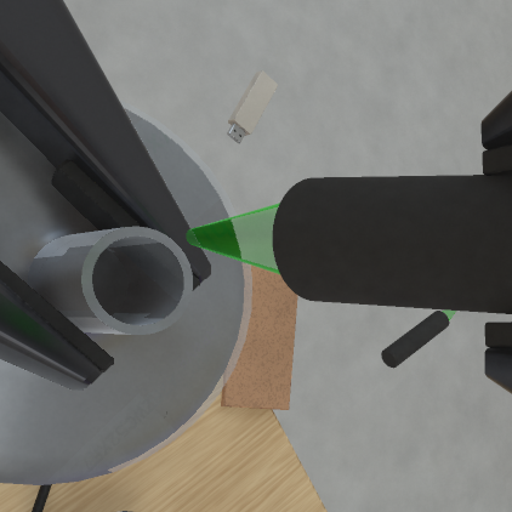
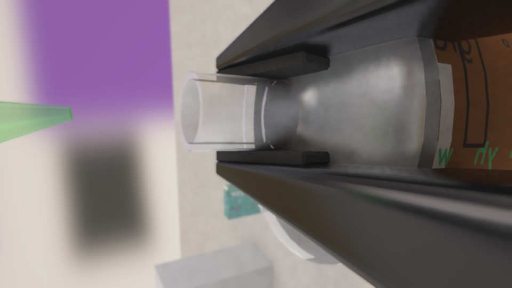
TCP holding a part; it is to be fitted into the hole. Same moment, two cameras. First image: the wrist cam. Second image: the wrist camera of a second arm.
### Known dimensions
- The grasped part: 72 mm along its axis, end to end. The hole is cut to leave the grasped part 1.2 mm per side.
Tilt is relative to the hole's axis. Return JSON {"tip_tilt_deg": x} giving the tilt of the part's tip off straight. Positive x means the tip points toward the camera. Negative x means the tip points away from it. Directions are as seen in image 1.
{"tip_tilt_deg": 14}
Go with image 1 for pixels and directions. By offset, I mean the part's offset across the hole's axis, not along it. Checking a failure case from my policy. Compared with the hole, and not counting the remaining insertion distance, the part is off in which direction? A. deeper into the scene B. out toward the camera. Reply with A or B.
B
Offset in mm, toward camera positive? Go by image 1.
1.8 mm
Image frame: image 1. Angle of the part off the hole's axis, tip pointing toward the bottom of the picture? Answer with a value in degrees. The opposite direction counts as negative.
-5
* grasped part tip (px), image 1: (192,236)
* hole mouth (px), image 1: (139,280)
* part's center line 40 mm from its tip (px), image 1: (489,244)
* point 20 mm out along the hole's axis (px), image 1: (215,277)
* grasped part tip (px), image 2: (70,113)
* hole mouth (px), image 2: (189,111)
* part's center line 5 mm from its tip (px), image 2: (33,117)
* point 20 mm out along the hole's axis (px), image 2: (66,106)
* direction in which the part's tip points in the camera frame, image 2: [0.96, -0.14, 0.25]
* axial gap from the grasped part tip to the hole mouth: 19.4 mm
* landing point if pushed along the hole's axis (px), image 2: (198,117)
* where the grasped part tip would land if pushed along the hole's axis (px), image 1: (121,244)
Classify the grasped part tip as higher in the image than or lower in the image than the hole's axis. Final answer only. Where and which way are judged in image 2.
lower
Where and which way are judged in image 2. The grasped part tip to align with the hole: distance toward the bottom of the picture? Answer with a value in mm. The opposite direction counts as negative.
-1.0
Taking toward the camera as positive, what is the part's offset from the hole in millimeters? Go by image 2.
5.1 mm
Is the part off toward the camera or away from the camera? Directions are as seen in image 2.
toward the camera
